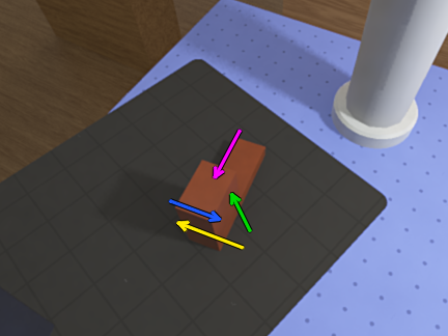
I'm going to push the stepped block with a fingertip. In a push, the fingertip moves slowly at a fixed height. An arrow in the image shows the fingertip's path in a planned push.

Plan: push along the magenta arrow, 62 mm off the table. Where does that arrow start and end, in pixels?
From (239, 130) to (215, 177)

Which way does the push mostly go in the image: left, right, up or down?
down

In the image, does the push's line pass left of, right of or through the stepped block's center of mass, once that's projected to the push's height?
Through it

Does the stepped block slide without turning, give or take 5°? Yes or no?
Yes
